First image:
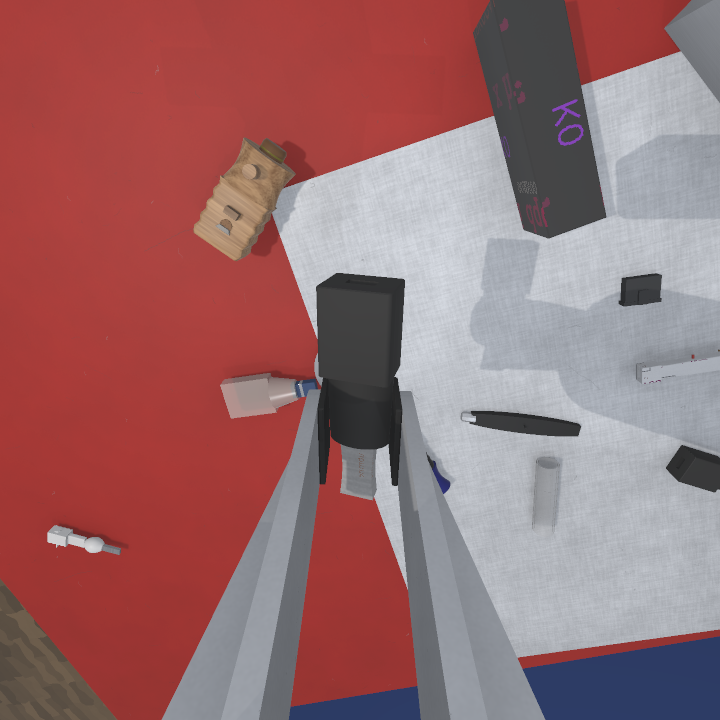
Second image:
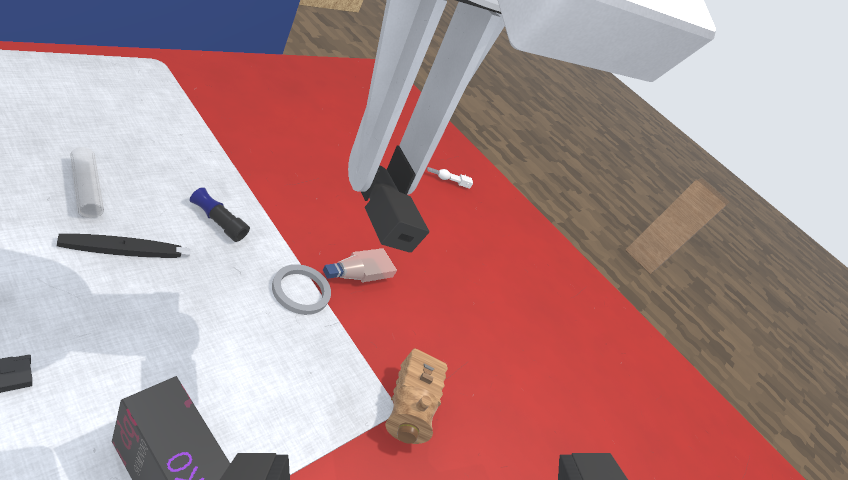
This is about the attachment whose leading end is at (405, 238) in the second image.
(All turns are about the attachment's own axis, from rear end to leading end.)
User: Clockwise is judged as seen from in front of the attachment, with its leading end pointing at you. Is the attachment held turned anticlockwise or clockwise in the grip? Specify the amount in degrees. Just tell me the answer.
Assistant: clockwise, 17°

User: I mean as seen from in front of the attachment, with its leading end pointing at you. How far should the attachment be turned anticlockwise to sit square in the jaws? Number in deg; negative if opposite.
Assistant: 17
